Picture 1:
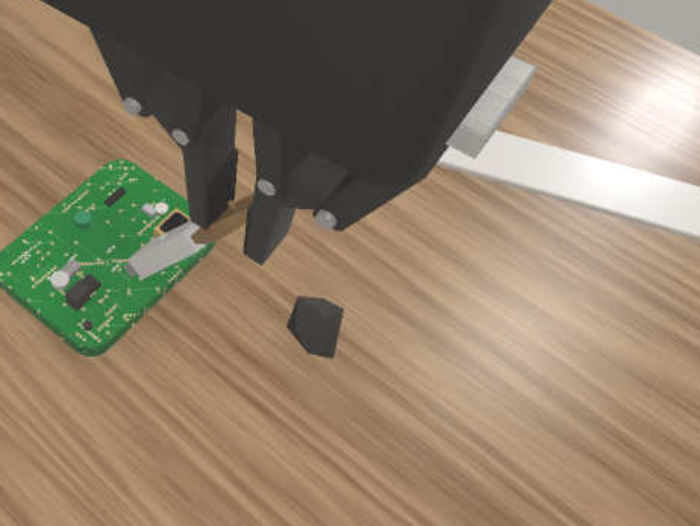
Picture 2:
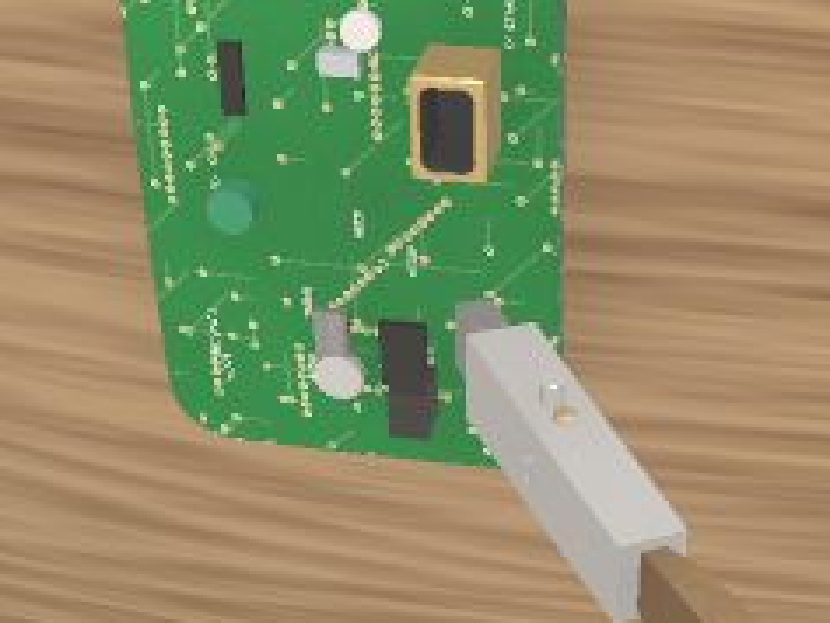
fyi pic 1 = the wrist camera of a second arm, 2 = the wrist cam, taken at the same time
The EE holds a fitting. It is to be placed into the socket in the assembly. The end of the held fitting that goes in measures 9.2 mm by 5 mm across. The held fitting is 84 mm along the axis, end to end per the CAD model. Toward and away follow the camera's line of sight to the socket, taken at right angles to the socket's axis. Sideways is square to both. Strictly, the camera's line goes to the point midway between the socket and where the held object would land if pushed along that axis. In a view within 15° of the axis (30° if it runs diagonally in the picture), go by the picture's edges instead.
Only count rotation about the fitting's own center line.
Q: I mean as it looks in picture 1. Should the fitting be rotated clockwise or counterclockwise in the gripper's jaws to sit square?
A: Counterclockwise
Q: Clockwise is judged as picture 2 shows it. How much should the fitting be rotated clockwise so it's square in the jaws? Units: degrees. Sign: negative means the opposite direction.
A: -6
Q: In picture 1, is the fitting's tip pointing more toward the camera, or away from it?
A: Away
